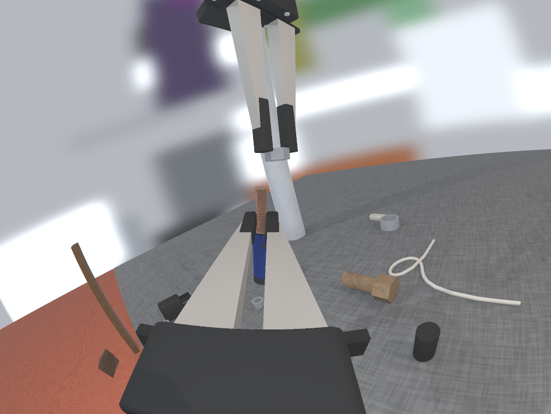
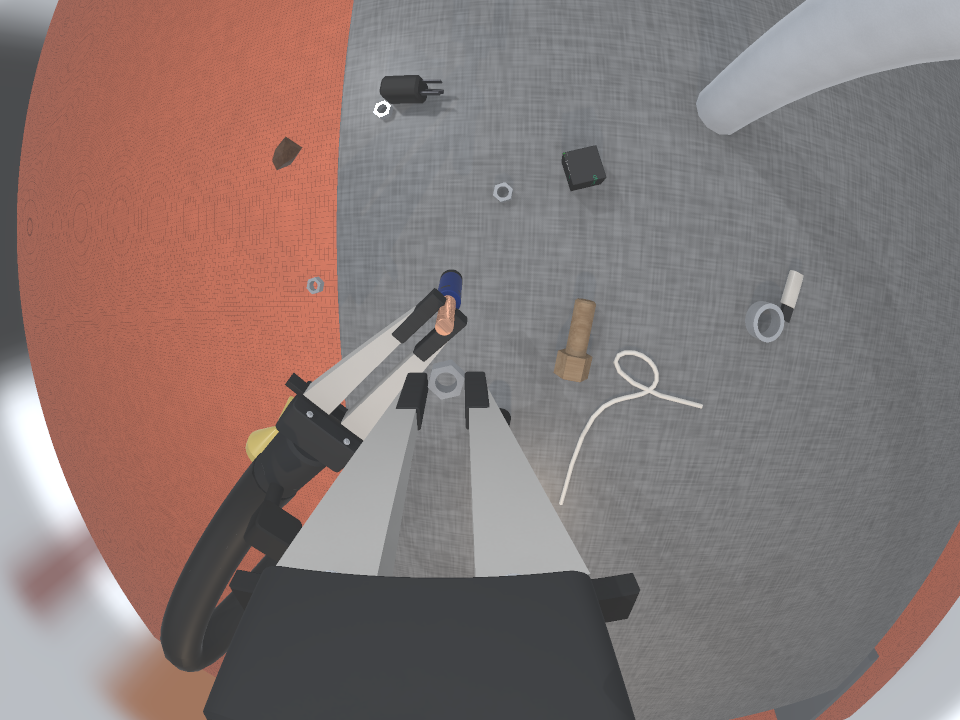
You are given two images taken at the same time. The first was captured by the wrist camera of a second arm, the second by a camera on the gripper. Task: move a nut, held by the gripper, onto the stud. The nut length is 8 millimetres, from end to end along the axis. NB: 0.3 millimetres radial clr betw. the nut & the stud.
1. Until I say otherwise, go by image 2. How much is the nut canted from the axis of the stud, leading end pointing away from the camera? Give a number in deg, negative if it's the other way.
9

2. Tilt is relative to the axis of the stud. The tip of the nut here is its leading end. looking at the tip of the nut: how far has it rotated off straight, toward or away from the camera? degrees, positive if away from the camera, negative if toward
+9°

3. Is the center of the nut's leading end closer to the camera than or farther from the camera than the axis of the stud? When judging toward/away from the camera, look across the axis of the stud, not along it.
Farther

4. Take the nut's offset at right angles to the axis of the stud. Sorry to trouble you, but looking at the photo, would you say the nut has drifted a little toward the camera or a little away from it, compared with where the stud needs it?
away

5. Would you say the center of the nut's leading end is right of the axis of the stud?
Yes
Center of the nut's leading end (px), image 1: [277, 160]
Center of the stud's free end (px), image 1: [260, 187]
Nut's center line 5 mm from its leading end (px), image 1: [277, 153]
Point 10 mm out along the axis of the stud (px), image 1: [260, 174]
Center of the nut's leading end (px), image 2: [446, 376]
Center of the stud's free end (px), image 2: [444, 327]
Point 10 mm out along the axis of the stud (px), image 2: [443, 335]
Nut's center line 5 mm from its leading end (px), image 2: [446, 379]
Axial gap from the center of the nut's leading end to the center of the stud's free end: 22 mm
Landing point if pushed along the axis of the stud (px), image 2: [448, 355]
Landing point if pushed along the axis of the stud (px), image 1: [277, 189]
